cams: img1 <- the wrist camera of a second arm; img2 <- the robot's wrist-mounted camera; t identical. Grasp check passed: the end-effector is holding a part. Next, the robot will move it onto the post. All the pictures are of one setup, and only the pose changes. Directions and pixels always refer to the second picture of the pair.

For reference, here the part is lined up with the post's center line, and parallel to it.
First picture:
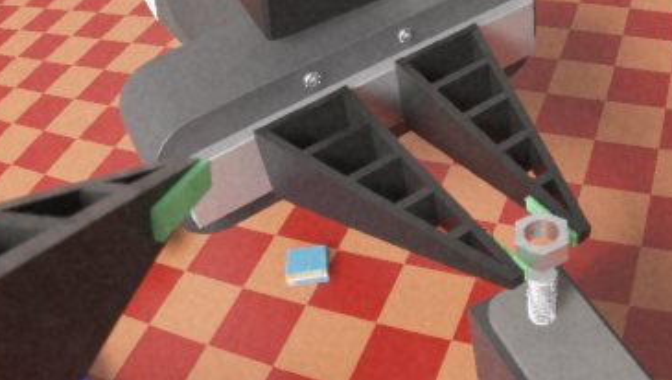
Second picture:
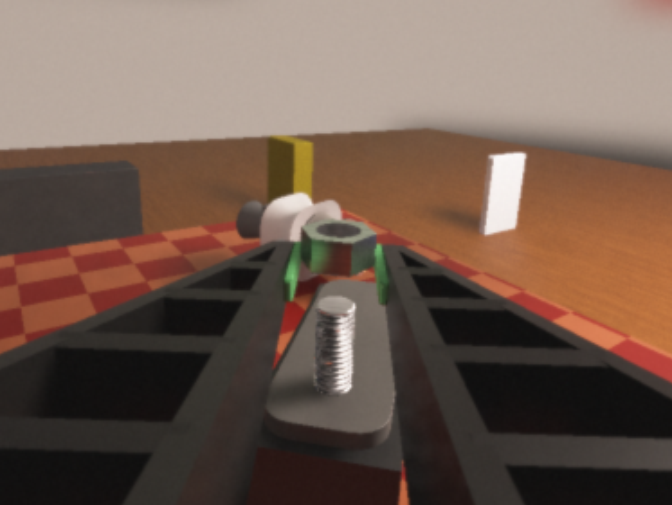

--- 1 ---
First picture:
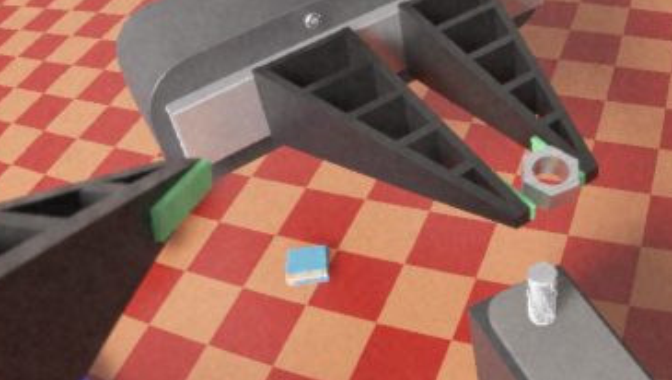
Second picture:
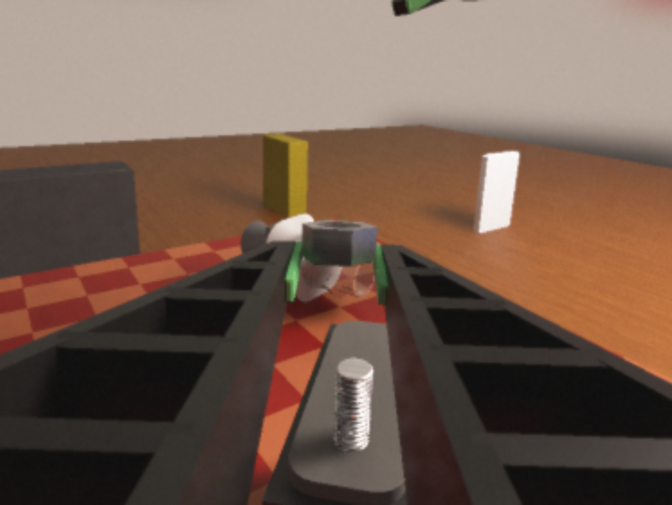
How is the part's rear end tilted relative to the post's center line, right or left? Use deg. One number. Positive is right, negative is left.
-1
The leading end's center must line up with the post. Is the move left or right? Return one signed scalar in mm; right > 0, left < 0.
4.5
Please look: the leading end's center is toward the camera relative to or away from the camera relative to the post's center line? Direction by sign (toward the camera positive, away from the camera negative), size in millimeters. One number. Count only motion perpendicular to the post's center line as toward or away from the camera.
2.9
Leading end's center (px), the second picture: [337, 259]
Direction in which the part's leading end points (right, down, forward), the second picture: [-0.03, 1.00, 0.08]
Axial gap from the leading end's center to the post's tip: 26.0 mm

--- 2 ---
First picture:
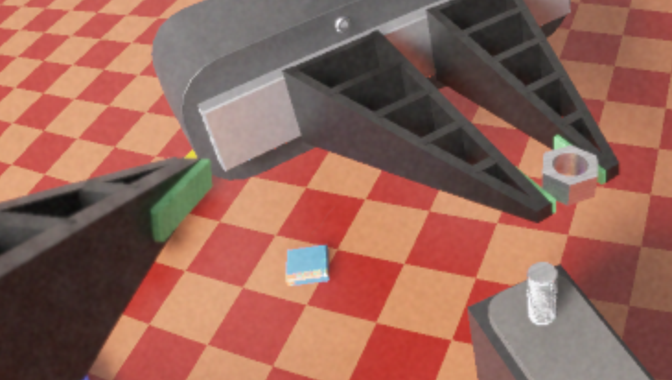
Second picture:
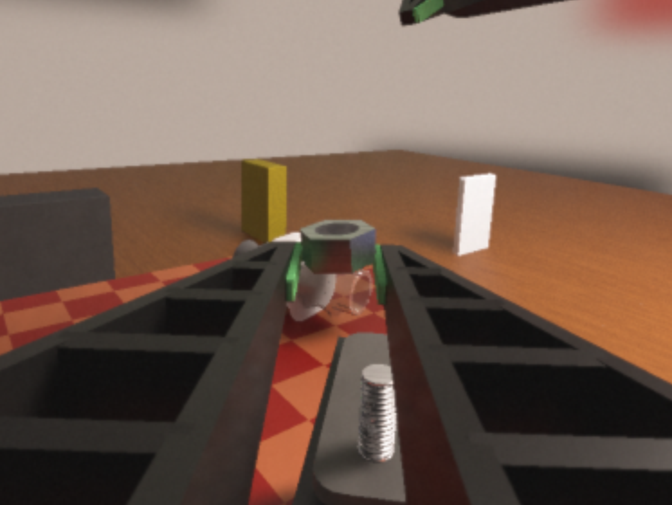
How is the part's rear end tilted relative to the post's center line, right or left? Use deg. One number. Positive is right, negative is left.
-5
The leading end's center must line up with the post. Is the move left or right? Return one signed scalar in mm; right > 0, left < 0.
9.4
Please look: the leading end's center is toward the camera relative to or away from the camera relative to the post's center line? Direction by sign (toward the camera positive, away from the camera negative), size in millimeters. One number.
1.9
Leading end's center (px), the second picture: [338, 262]
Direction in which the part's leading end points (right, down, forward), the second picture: [0.05, 0.97, 0.22]
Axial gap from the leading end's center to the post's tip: 24.6 mm

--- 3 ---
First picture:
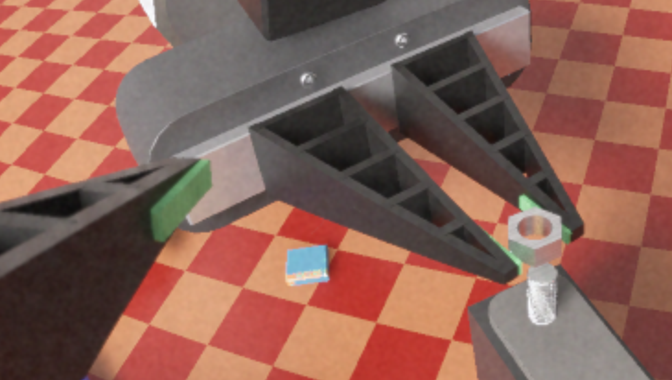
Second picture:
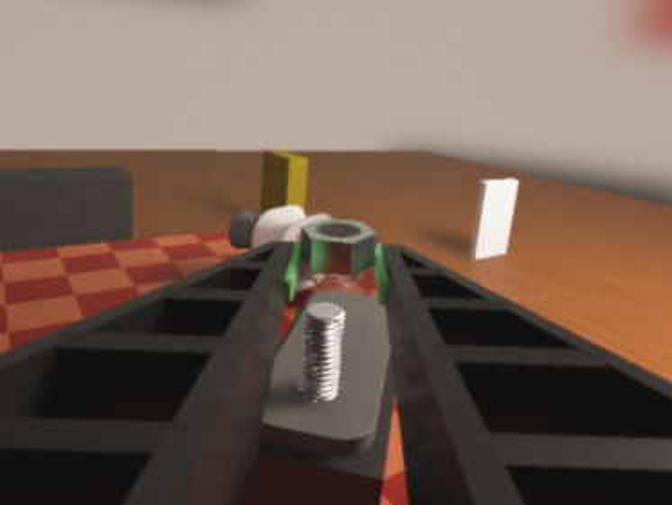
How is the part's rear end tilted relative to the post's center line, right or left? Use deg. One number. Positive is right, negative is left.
-3
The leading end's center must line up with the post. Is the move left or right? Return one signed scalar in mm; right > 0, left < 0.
-1.4
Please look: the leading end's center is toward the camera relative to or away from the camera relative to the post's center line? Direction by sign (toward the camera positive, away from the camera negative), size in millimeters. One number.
0.9
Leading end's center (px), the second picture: [337, 263]
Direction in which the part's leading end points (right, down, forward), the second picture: [-0.04, 0.96, 0.26]
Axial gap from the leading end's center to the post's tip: 10.6 mm

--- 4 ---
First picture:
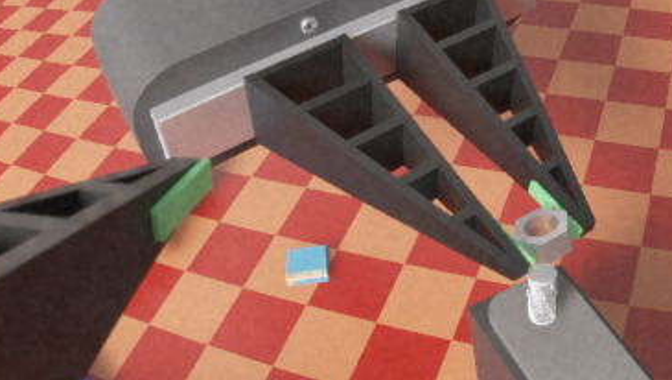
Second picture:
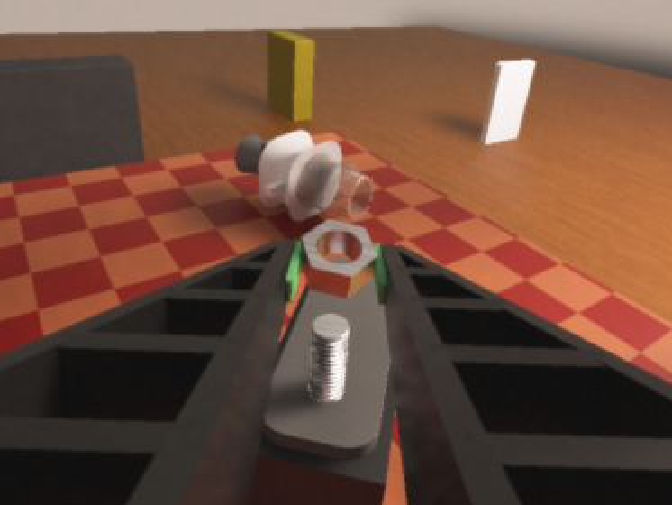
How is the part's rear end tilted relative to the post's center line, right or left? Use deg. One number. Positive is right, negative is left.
3
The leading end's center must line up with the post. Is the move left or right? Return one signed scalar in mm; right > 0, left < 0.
-0.1
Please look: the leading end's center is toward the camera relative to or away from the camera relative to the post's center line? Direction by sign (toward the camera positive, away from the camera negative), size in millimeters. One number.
-2.2
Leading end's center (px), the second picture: [335, 269]
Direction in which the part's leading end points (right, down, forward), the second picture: [-0.11, 0.74, 0.66]
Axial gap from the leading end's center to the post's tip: 12.4 mm

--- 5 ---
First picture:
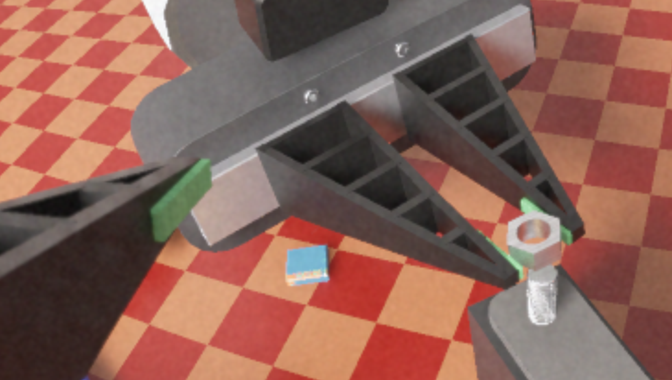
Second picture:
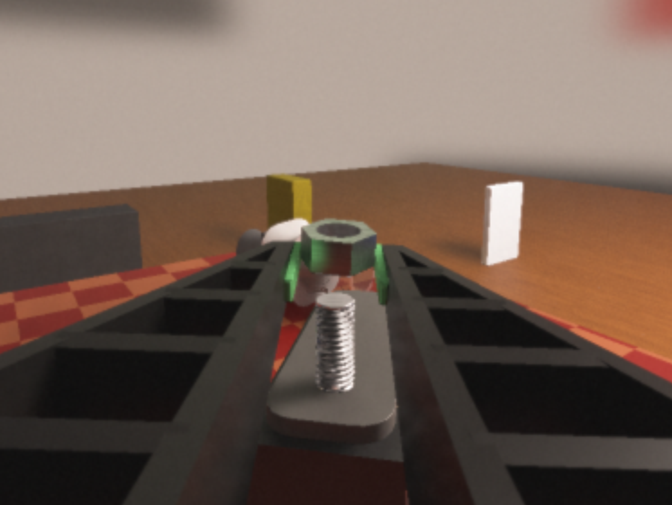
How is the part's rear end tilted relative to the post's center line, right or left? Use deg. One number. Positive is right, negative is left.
2
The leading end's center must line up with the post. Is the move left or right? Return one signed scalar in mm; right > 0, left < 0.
-0.5
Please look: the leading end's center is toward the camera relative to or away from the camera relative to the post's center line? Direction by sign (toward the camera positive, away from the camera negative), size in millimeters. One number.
1.5
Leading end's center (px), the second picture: [337, 263]
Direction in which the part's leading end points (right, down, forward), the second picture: [-0.04, 0.96, 0.26]
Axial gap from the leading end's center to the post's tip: 8.2 mm
